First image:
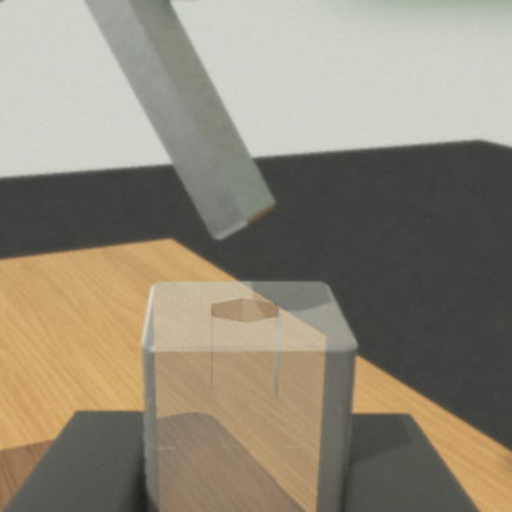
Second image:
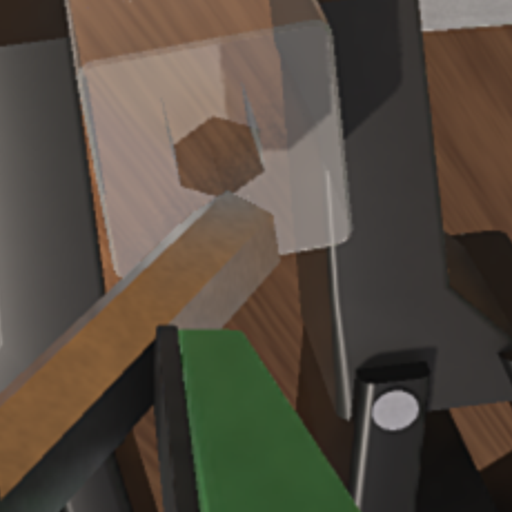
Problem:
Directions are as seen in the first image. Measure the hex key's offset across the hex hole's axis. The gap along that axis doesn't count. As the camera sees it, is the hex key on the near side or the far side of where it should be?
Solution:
the near side

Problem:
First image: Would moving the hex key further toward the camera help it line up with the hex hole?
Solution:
No

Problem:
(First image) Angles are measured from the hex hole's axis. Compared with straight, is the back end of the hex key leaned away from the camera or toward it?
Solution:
Away from the camera

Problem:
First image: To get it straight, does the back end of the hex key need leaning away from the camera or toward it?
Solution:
Toward the camera

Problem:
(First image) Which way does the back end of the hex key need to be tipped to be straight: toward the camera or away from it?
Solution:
The back end needs to be tipped toward the camera.

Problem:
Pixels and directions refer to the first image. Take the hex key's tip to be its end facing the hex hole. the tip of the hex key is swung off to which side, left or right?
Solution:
right

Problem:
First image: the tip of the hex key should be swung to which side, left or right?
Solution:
left

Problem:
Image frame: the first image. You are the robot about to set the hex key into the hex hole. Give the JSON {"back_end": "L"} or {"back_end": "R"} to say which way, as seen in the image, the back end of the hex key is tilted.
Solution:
{"back_end": "L"}
